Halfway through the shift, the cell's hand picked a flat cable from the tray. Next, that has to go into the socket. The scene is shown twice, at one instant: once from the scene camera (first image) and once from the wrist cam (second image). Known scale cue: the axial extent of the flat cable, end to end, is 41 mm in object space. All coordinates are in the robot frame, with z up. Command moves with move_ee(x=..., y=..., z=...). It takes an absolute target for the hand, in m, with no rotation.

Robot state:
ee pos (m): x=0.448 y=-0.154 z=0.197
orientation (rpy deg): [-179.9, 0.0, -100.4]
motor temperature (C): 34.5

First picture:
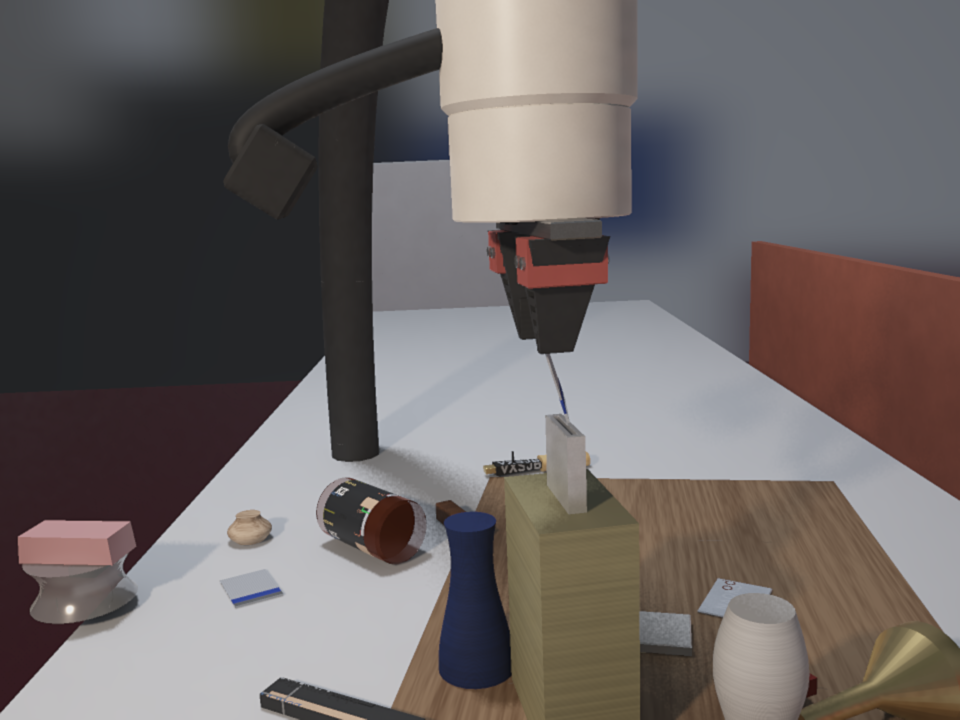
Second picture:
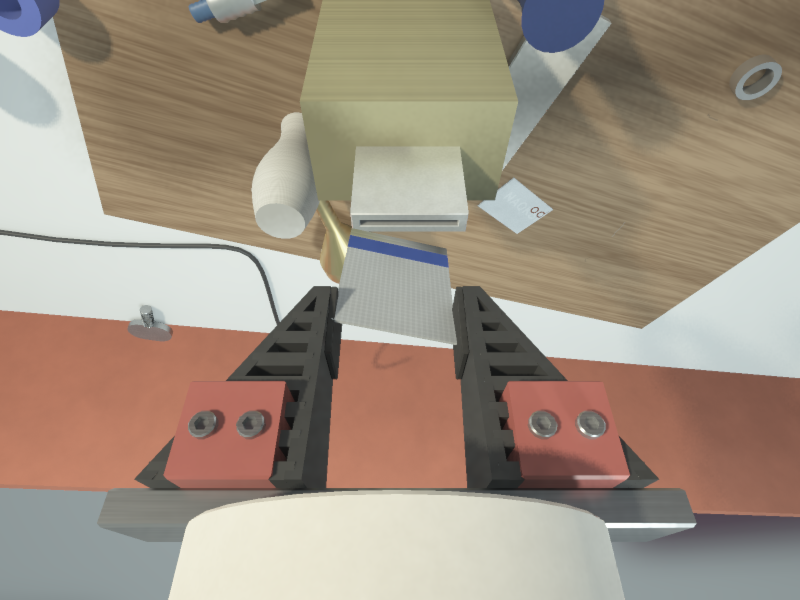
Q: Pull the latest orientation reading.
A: [-179.9, 0.0, -100.4]

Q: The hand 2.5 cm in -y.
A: move_ee(x=0.448, y=-0.179, z=0.197)
